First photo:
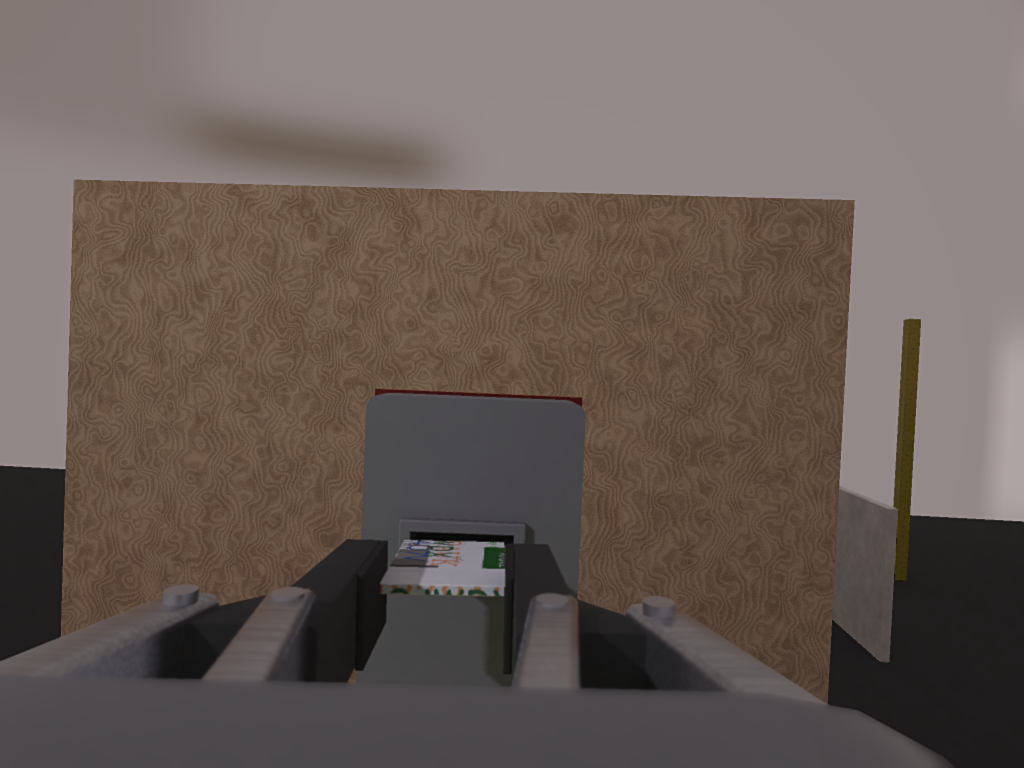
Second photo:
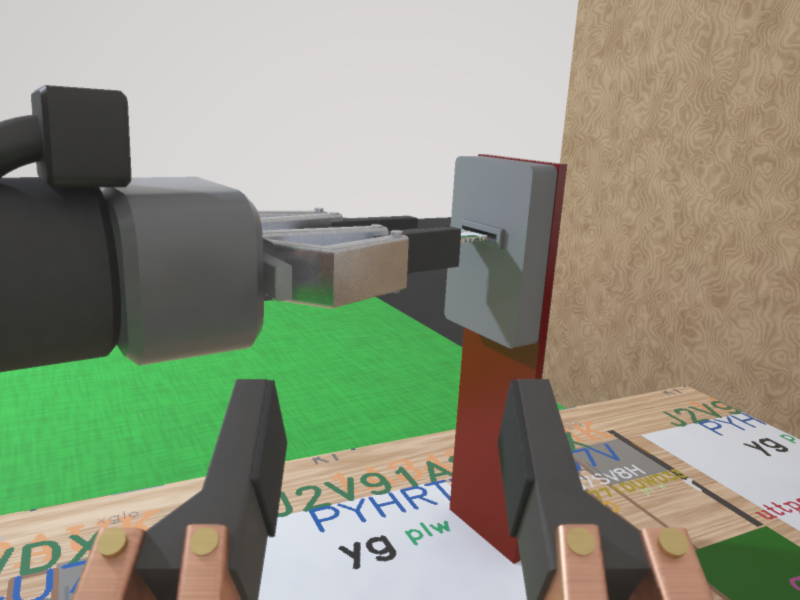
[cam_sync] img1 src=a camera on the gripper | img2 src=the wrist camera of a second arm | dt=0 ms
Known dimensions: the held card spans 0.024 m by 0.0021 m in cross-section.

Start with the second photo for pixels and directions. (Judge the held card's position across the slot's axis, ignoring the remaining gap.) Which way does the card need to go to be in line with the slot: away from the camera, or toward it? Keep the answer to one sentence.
It needs to go toward the camera.
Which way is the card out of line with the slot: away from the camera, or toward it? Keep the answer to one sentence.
It is out of line away from the camera.
